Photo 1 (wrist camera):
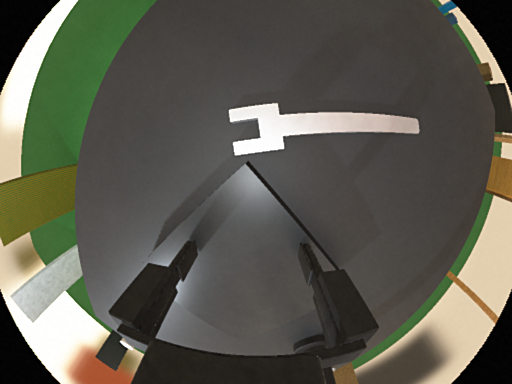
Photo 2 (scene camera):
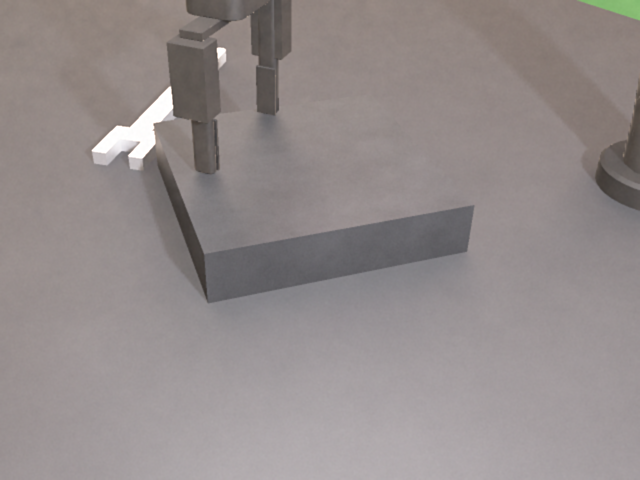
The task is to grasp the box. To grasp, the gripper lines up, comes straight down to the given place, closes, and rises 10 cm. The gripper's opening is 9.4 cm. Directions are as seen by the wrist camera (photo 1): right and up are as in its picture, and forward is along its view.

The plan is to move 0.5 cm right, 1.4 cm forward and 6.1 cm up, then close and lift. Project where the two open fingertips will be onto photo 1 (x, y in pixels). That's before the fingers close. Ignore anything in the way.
(204, 182) and (301, 183)

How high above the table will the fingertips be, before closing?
1.2 cm

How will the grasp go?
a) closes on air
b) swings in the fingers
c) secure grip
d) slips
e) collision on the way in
d

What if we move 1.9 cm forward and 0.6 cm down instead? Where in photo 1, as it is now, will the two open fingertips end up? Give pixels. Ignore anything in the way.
(203, 247) and (294, 249)

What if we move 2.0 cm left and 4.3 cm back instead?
(154, 262) and (283, 272)
